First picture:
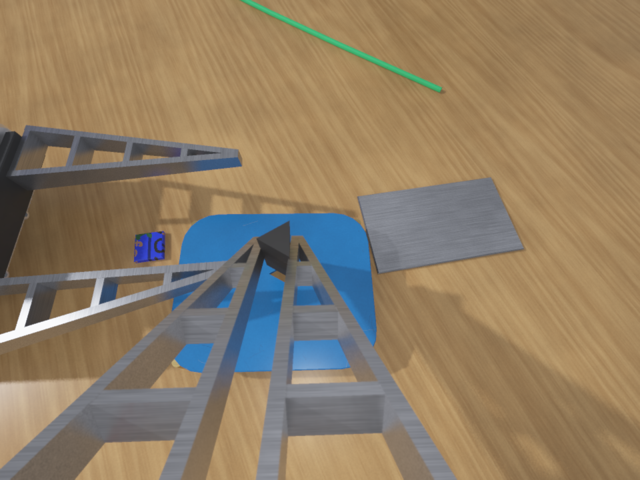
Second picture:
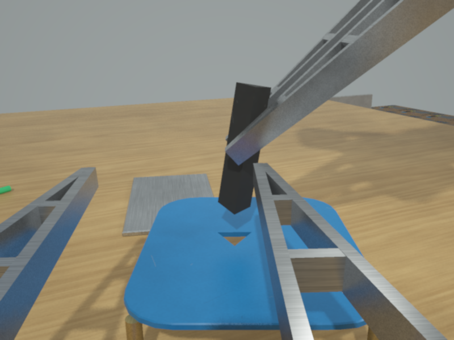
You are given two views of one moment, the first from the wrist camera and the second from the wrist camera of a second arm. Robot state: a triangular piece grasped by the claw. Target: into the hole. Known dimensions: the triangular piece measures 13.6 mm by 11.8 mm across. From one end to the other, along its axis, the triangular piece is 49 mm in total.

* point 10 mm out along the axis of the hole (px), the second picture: (234, 214)
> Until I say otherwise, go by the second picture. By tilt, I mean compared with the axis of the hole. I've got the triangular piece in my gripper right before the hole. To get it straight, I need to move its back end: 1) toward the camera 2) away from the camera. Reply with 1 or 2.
1
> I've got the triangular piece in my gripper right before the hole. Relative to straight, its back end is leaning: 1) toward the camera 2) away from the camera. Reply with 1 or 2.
2
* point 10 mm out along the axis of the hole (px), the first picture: (283, 267)
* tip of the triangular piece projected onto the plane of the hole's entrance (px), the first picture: (284, 273)
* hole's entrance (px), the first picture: (284, 273)
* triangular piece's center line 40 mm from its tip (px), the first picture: (279, 244)
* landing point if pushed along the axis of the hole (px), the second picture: (234, 236)
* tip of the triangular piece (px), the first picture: (282, 264)
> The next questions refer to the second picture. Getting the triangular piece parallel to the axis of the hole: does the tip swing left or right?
right
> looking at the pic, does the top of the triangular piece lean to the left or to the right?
right
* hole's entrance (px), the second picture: (234, 236)
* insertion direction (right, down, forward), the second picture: [0.01, 0.96, 0.30]
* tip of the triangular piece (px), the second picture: (234, 207)
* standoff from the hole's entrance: 13.0 mm
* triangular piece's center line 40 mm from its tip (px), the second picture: (250, 109)
